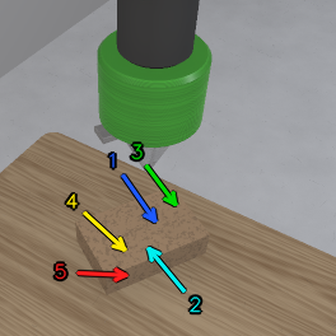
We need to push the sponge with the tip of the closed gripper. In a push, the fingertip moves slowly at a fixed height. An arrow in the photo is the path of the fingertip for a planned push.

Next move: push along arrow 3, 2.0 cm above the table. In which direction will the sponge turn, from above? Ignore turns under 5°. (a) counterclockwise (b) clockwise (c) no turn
b
